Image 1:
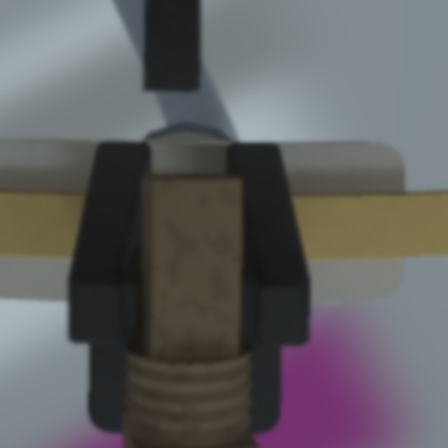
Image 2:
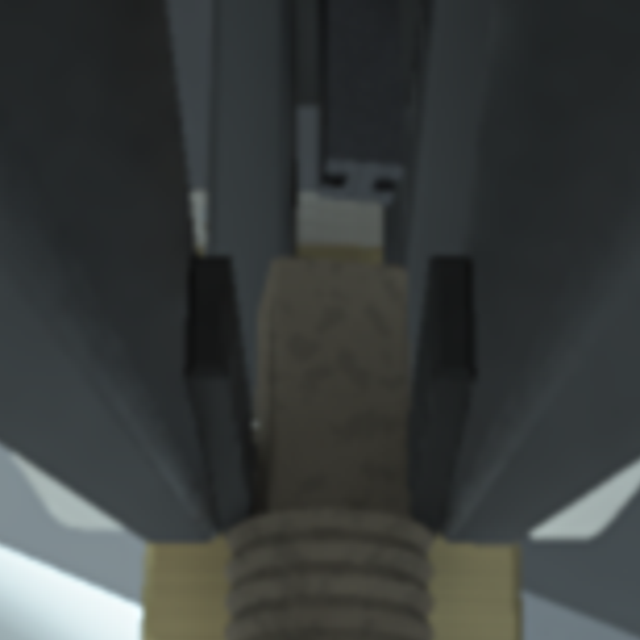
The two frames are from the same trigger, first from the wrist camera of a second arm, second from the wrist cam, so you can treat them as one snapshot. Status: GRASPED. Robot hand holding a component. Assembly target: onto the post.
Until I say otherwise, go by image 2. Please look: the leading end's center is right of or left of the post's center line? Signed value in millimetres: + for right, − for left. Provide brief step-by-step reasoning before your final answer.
Leading end at (330, 290), post at (360, 182)
Gap along the axis ≈ 9.6 mm
Pushed straight on, it lands at (330, 183)
Its miss has a component of 29.7 px left
Scale that way ≈ 12.85 px/mm
Offset = 29.7 / 12.85 = 2.3 mm
So: -2.3
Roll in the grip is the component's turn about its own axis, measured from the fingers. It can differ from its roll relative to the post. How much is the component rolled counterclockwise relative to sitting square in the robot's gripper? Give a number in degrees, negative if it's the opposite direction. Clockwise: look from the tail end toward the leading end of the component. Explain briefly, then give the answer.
Across its leading end, its midline runs from (264, 285) to (394, 295)
Square in the fingers, that would run from (264, 290) to (396, 290)
So it's rolled about 9° clockwise
So: -9
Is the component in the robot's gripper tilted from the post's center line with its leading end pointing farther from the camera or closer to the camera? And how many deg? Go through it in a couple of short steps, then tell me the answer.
If it were straight, the component would be seen about 62° from end-on
It's seen about 62° from end-on
Its tail end leans 62 - 62 = 0°
So: 0 degrees
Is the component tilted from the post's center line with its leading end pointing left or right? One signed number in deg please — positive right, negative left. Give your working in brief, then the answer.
Leading end at (330, 290)
20 mm back along its center line: (329, 542)
If it were straight, that would be at (329, 542)
The difference has a component of 0.1 px right
At about 14.12 px/mm, that's 0.1 / 14.12 = 0.0 mm
Its tail end leans asin(0.0 / 20) = 0° that way
So: 0
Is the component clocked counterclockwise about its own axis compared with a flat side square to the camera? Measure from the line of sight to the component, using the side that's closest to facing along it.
no
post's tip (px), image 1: (171, 91)
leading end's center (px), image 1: (190, 175)
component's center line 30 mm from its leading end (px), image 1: (187, 426)
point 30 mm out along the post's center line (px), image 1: (168, 349)
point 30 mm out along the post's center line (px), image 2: (362, 547)
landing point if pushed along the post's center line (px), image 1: (191, 91)
